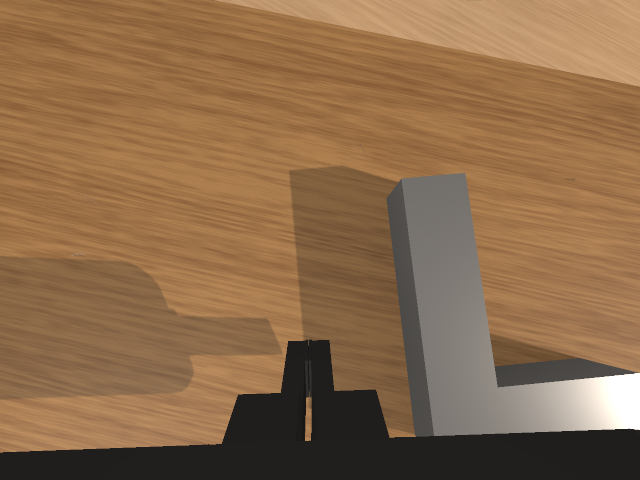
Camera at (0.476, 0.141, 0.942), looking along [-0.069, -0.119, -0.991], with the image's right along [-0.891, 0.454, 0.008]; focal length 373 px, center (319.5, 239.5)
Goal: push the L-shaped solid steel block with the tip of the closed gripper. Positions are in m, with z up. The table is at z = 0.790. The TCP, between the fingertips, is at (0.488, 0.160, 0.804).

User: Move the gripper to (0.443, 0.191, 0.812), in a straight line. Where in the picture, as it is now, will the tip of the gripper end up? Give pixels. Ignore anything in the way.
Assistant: (471, 380)

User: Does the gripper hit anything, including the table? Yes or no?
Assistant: Yes

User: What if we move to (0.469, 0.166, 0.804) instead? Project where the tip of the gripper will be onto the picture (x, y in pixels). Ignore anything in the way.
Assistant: (364, 345)
